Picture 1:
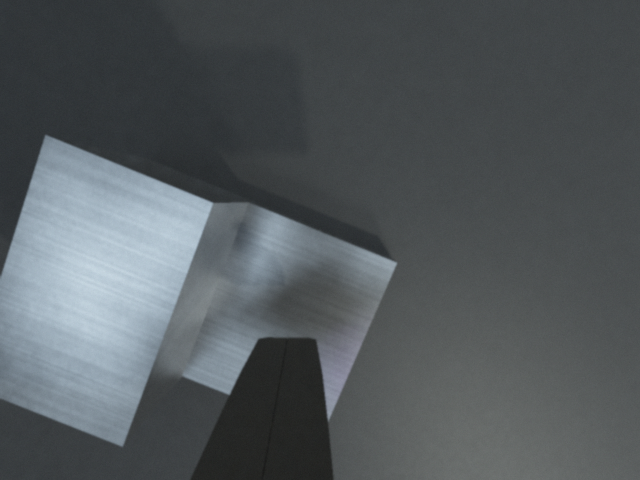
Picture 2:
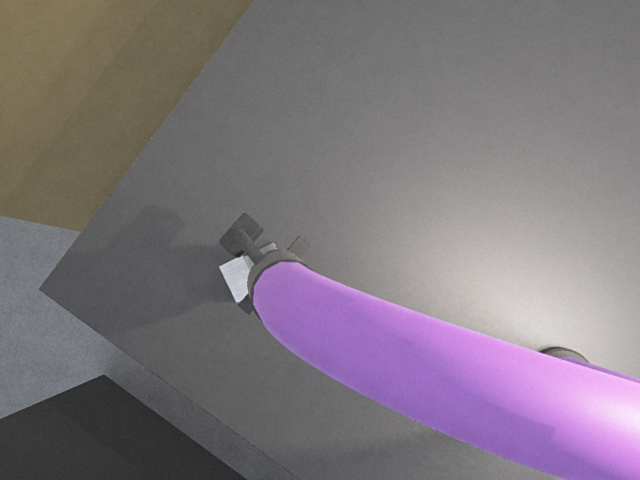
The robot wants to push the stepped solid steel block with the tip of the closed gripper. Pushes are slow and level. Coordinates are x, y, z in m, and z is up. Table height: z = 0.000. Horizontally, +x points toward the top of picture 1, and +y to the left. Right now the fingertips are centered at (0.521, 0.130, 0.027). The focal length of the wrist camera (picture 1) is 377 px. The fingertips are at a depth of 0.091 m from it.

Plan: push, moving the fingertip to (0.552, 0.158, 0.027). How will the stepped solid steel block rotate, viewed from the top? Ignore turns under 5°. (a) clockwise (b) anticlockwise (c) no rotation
b
